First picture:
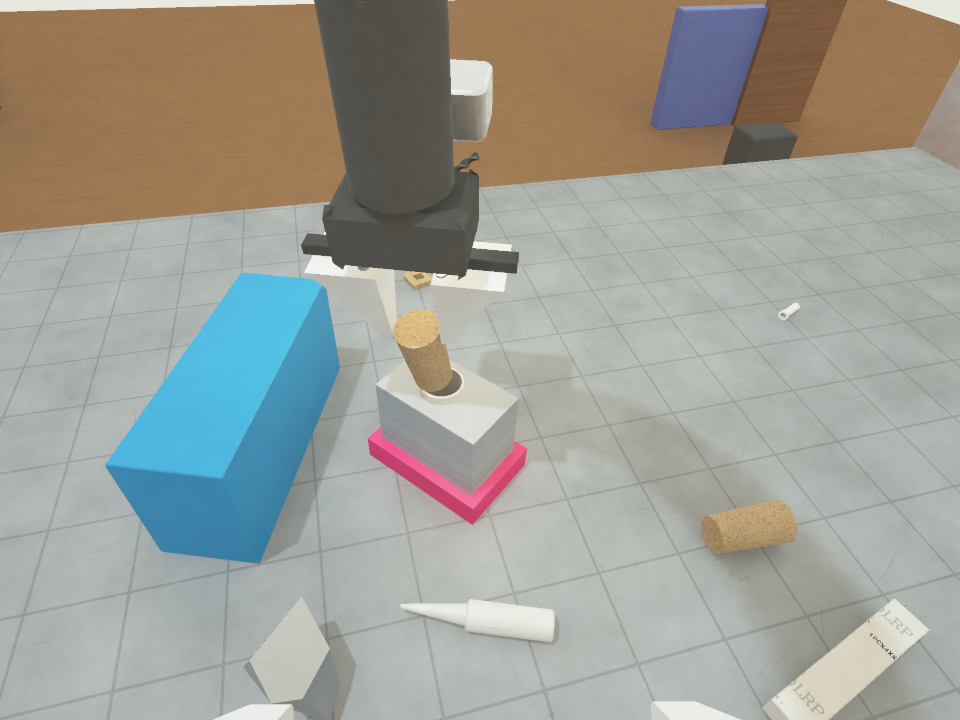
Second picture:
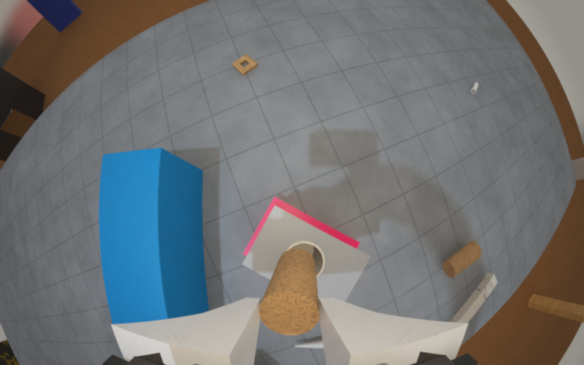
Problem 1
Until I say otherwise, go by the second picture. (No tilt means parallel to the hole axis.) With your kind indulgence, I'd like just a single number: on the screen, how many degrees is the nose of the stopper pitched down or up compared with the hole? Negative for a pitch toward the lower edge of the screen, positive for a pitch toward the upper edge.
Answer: +14°
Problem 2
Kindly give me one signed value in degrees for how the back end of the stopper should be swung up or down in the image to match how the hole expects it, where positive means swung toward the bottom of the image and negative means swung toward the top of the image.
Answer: -14°
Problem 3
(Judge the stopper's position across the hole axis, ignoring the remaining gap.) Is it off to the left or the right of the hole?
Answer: left
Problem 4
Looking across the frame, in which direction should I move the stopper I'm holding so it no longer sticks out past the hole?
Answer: To the right.
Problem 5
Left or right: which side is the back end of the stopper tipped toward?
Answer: Left
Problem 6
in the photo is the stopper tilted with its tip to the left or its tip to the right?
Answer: right
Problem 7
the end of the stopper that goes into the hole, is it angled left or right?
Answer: right
